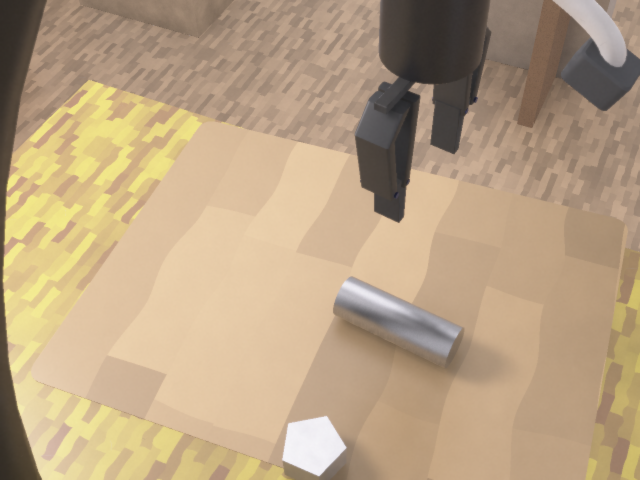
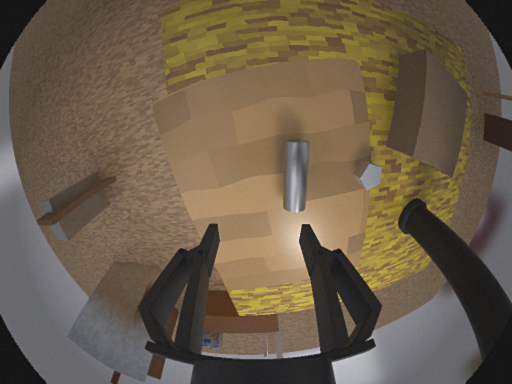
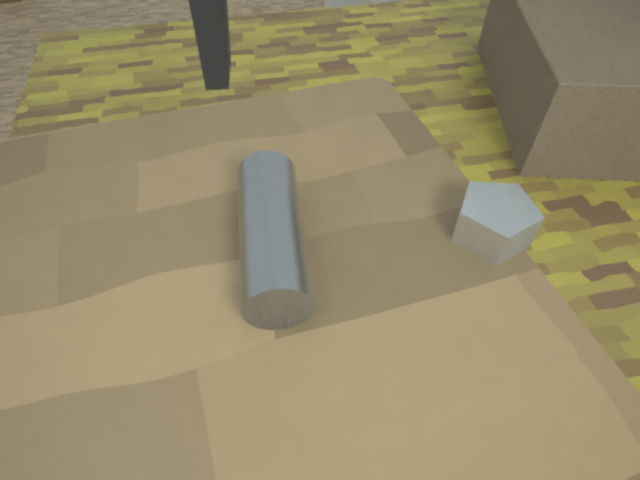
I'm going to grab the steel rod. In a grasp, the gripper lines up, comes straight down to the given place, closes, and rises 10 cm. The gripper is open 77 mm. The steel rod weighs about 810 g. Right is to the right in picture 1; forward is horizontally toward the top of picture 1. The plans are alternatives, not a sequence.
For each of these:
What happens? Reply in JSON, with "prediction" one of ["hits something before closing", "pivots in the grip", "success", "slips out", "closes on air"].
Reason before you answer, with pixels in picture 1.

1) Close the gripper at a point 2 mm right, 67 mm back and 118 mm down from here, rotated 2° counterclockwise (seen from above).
Open fingertips: (393, 373) and (437, 305)
Their height above the table: 8 mm
Way in: clear.
The fingers overlap it by 28 mm from their tips.
Width at the pads: 35 mm
Once gripped, the pads press on it head-on.
Weight: about 810 g
Center of mass: (397, 321), 18 mm horizontally from the middle of where it's gripped
The pads can hold that.
Answer: {"prediction": "success"}

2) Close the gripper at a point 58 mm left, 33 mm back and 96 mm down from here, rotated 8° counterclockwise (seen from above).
Open fingertips: (322, 325) and (361, 257)
Their height above the table: 30 mm
Way in: clear.
The fingers overlap it by 6 mm from their tips.
They meet a corner or a slope.
That's too steep for friction to hold.
Answer: {"prediction": "slips out"}

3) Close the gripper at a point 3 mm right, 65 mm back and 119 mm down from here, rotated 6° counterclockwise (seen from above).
Open fingertips: (397, 373) and (435, 303)
Their height above the table: 7 mm
Way in: clear.
The fingers overlap it by 29 mm from their tips.
Width at the pads: 36 mm
Once gripped, the pads press on it head-on.
Weight: about 810 g
Center of mass: (397, 321), 18 mm horizontally from the middle of where it's gripped
The pads can hold that.
Answer: {"prediction": "success"}

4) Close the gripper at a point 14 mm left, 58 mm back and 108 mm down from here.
Open fingertips: (371, 356) and (419, 290)
Their height above the table: 18 mm
Way in: clear.
The fingers overlap it by 18 mm from their tips.
Width at the pads: 35 mm
Once gripped, the pads press on it head-on.
Weight: about 810 g
Center of mass: (397, 321), 0 mm horizontally from the middle of where it's gripped
The pads can hold that.
Answer: {"prediction": "success"}

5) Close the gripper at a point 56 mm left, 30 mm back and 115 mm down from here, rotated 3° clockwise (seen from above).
Open fingertips: (317, 331) and (370, 271)
Their height above the table: 11 mm
Way in: clear.
The fingers overlap it by 25 mm from their tips.
Width at the pads: 36 mm
Once gripped, the pads press on it head-on.
Weight: about 810 g
Center of mass: (397, 321), 48 mm horizontally from the middle of where it's gripped
That's more twist than the pads can resist.
Answer: {"prediction": "pivots in the grip"}
